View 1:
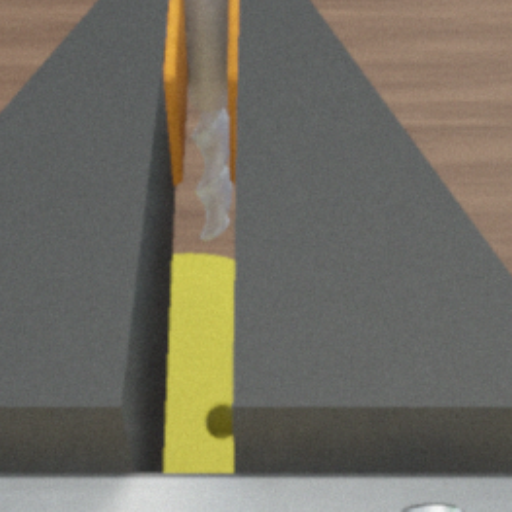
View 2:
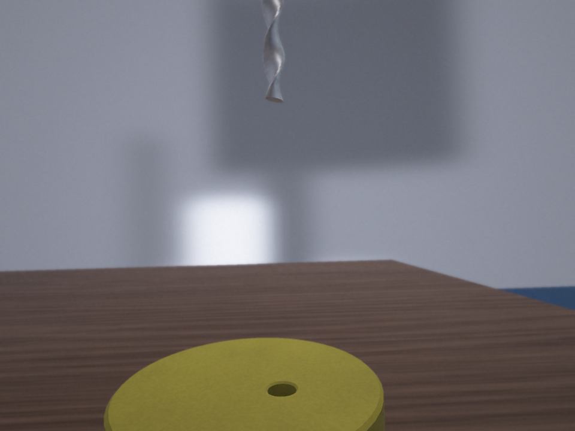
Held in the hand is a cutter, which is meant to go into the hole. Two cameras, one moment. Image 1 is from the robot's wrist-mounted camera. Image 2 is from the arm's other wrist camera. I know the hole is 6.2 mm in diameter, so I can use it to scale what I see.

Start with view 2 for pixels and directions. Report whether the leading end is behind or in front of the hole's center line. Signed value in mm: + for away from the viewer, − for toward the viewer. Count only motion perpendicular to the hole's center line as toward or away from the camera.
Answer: 3.3
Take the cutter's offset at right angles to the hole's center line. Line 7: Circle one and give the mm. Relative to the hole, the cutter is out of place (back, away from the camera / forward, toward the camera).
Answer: Back, away from the camera, 3.3 mm
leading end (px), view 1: [214, 228]
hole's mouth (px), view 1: [221, 421]
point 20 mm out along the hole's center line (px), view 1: [219, 376]
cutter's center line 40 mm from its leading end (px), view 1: [208, 56]
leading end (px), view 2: [274, 99]
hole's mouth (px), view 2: [281, 388]
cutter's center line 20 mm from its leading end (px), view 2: [272, 15]
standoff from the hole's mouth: 64.0 mm
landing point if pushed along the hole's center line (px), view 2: [281, 381]
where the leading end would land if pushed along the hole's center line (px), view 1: [222, 403]
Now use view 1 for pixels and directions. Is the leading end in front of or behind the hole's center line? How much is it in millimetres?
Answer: behind, 3.2 mm
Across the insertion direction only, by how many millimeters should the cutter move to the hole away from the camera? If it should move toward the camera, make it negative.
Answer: -3.2 mm
